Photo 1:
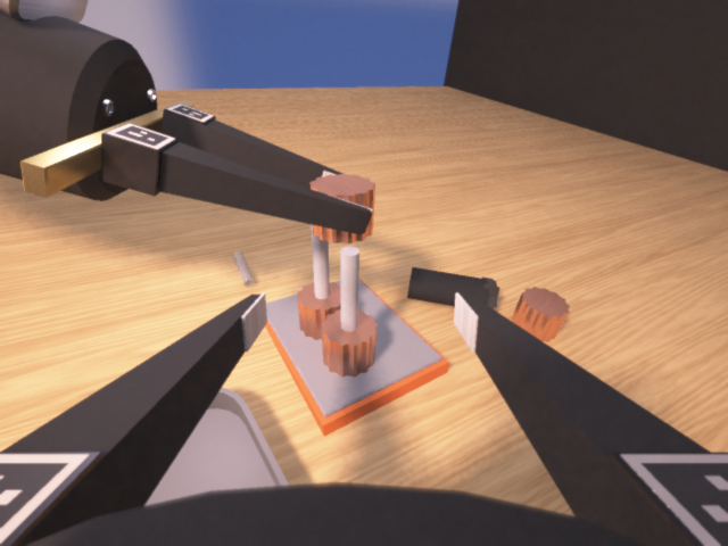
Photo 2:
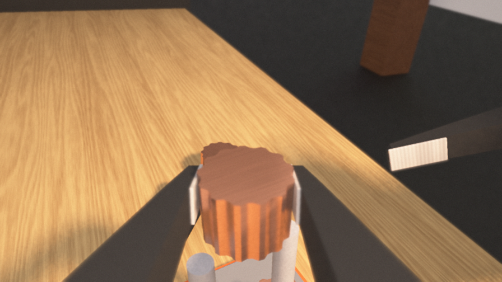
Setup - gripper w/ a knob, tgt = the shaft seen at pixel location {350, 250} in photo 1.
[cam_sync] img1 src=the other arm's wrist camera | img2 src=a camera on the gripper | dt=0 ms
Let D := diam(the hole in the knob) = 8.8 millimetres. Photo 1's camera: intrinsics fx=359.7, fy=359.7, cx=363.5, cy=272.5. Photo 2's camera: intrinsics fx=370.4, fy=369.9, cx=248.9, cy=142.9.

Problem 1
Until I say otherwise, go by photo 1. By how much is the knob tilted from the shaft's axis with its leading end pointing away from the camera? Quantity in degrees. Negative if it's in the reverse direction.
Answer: 0
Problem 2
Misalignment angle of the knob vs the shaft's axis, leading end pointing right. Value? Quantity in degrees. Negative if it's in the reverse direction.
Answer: 0
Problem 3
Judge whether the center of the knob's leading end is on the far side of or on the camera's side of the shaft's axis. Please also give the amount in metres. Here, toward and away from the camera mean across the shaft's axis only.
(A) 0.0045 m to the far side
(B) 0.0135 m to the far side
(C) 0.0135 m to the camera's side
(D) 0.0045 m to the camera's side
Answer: B
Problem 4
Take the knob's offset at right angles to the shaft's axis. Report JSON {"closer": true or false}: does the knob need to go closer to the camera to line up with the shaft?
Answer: {"closer": true}
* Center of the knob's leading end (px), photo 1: (342, 229)
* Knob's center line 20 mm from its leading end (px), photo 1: (342, 188)
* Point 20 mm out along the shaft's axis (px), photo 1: (350, 209)
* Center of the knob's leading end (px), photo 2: (246, 226)
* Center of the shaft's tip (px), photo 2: (286, 227)
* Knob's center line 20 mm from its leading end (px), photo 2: (245, 178)
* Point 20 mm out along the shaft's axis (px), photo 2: (290, 181)
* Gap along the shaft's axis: 0.0039 m
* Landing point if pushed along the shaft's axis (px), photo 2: (246, 234)
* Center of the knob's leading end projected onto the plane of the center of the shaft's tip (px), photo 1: (342, 237)
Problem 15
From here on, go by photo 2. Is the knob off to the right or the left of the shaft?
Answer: It's off to the left.
